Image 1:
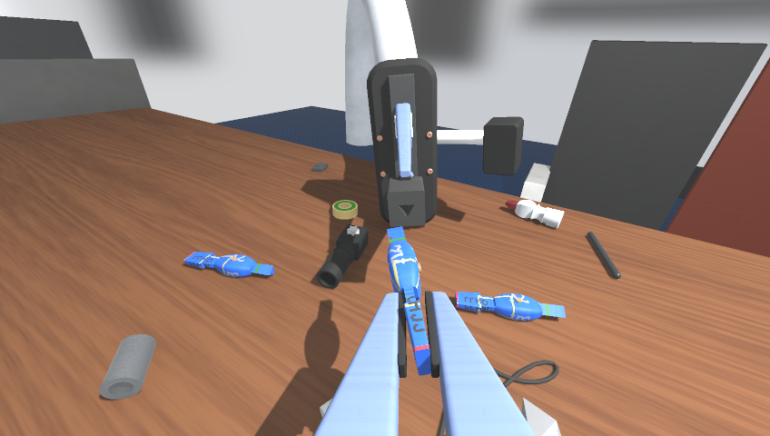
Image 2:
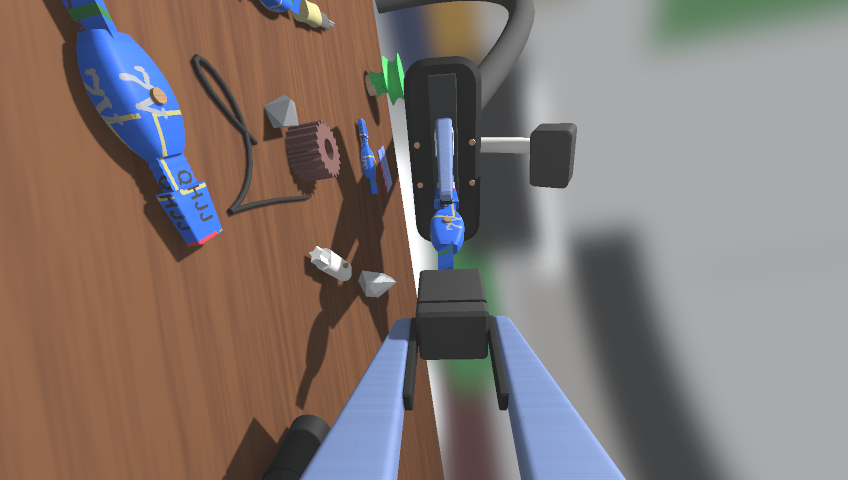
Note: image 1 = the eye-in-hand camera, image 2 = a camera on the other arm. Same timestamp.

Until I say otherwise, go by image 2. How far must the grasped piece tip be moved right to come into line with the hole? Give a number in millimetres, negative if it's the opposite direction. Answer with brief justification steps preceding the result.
Tip at (448, 271), hole at (451, 292)
Gap along the axis ≈ 22.6 mm
Pushed straight in, it lands at (449, 304)
Its miss has a component of 2.4 px left
Scale that way ≈ 2.52 px/mm
Offset = 2.4 / 2.52 = 1.0 mm
Final answer: +1.0
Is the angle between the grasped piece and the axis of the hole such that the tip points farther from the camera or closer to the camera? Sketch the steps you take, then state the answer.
Tip at (448, 271)
50 mm back along its center line: (446, 212)
If it were straight, that would be at (446, 222)
The difference has a component of 10.5 px closer to the camera
At about 1.52 px/mm, that's 10.5 / 1.52 = 6.9 mm
Its back end leans asin(6.9 / 50) = 8° that way, so its tip points farther from the camera
Final answer: farther
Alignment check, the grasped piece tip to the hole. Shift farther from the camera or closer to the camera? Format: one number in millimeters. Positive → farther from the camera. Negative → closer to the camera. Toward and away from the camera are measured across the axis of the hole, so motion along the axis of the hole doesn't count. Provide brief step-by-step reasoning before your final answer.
Image 2: tip at (448, 271), hole at (451, 292)
Image 1: tip at (395, 231), hole at (406, 209)
Let g be the gap along the axis, d the offset away from image 2's camera, and s the offset to the right in image 2
s ≈ -0.9 mm
In image 2 it looks 9.4 mm out along the axis: 0.63 g - 0.77 d = 9.4
In image 1 it looks -6.3 mm across the axis (right is positive): -1.0 d - 0.04 s = -6.3
Solving: g = 22.7 mm, d = 6.3 mm
Final answer: -6.3
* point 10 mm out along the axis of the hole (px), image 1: (406, 217)
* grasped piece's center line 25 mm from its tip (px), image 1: (401, 259)
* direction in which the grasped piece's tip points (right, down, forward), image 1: [-0.10, -0.47, 0.88]
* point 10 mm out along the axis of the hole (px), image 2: (450, 276)
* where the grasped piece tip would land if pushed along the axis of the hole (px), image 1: (396, 211)
